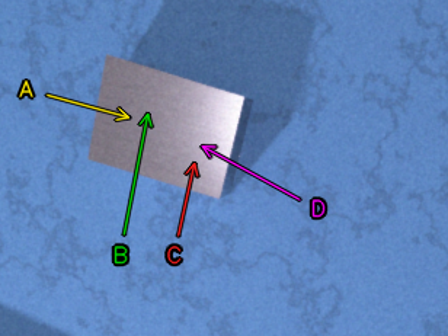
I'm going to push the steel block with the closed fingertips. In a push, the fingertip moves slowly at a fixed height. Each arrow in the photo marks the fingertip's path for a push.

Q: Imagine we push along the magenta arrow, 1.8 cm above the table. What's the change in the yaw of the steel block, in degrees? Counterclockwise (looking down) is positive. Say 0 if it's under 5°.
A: 0
